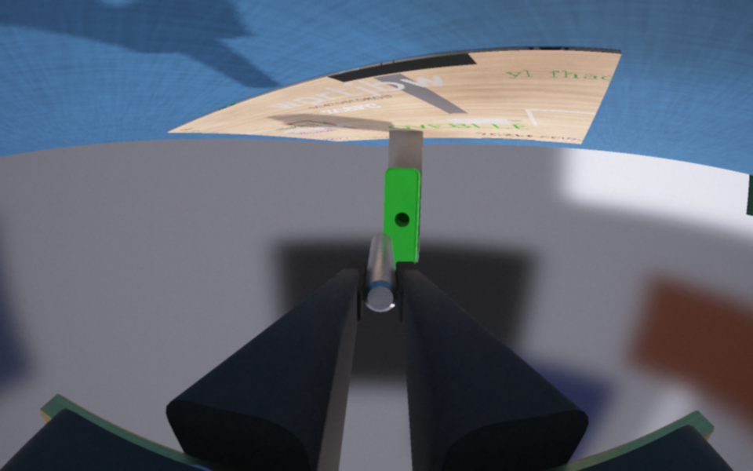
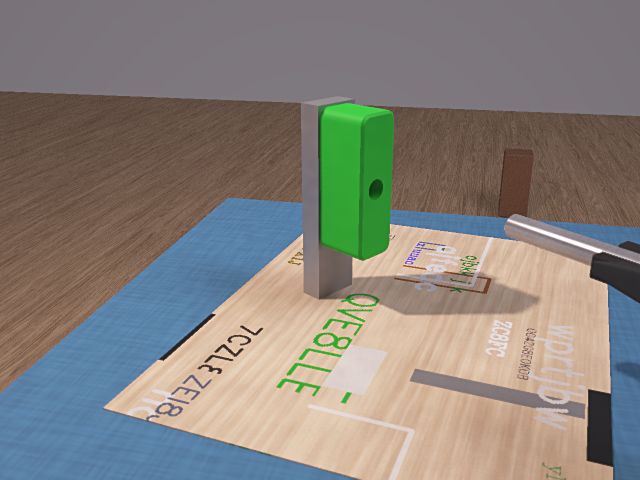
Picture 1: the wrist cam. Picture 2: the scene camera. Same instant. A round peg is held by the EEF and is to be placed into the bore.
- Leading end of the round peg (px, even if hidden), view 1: (381, 242)
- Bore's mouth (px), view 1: (402, 219)
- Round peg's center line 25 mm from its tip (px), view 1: (381, 255)
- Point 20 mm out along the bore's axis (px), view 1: (399, 224)
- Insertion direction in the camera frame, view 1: [0.17, -0.20, 0.96]
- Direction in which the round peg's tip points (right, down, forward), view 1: [0.02, -0.22, 0.98]
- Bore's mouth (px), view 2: (376, 189)
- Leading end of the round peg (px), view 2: (510, 224)
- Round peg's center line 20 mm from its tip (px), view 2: (545, 236)
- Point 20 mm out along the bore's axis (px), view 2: (404, 197)
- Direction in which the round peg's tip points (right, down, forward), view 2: [-0.58, -0.29, 0.76]
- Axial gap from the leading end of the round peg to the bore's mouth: 81 mm
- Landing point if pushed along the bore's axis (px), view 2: (380, 188)
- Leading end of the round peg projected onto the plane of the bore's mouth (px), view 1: (397, 219)
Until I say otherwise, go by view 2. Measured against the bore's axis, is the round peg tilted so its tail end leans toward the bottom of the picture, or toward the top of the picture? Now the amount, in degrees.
3° down
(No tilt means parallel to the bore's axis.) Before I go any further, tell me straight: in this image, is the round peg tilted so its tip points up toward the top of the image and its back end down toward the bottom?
Yes
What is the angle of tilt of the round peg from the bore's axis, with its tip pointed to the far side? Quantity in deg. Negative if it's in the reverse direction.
8
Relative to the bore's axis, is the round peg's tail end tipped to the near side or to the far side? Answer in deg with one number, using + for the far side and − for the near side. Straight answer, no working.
-8
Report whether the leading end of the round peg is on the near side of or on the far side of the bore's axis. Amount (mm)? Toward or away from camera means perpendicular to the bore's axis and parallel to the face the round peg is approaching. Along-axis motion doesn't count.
3 mm to the far side
